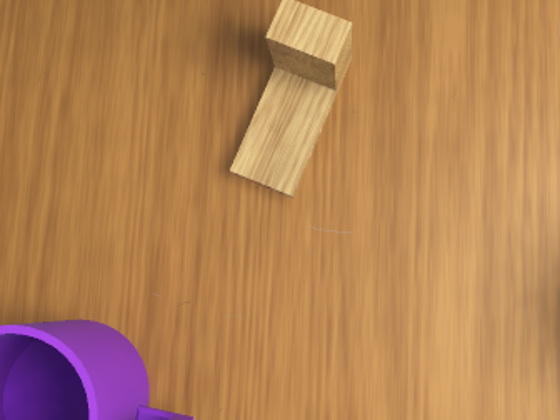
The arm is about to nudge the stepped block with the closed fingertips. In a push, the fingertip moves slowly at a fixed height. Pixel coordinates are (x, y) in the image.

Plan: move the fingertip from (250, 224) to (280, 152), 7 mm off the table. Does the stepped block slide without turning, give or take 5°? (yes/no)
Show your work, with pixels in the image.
In the image, it goes mostly up.
The center of mass is at (303, 74). Projected to the push's height, it's at (304, 82).
The push's line passes through the center of mass.
Pushing up, through the center of mass, slides it with almost no turn.
Answer: yes
